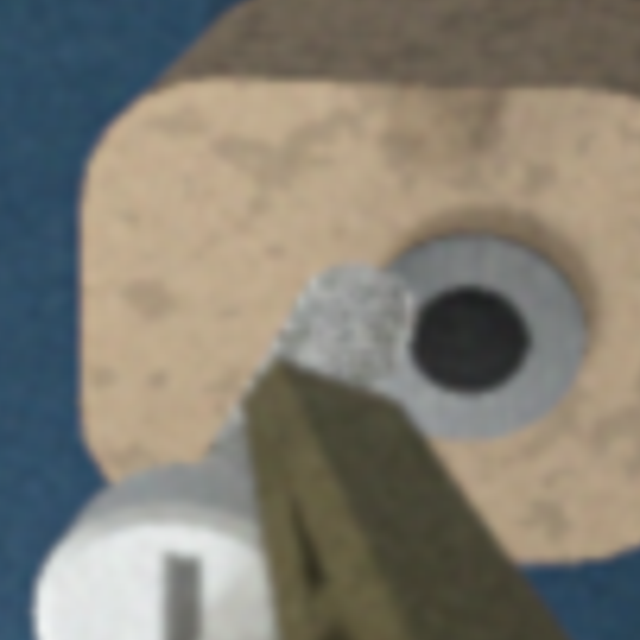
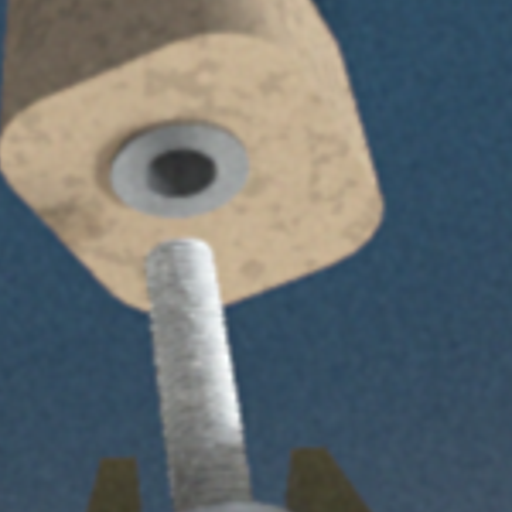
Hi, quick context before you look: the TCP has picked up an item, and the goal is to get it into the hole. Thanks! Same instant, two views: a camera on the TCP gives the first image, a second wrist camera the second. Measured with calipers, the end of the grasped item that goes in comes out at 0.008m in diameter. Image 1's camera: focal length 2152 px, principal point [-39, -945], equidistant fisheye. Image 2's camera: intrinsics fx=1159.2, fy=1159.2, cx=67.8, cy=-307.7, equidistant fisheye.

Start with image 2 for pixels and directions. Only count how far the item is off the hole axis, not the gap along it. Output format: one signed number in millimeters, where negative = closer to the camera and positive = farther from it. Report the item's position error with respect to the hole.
7.9
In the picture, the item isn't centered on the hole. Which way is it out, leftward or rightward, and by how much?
Leftward, 1.2 mm
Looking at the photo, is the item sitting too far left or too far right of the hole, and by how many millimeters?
Too far left, 1.2 mm
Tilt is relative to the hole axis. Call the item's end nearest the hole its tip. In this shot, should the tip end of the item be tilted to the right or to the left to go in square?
It should be tilted to the right.
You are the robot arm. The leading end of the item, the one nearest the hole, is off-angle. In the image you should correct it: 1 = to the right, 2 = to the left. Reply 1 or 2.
1
